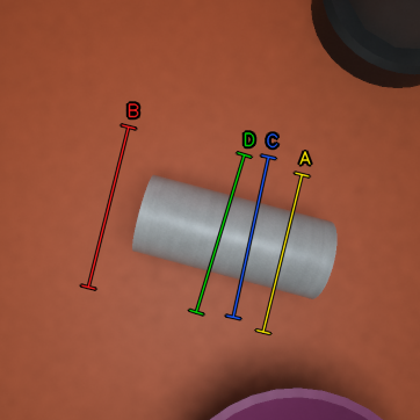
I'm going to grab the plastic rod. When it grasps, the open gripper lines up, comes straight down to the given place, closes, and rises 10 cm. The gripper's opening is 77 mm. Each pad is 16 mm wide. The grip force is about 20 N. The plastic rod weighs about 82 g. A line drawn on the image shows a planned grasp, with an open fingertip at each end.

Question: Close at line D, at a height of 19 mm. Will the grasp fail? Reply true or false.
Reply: false
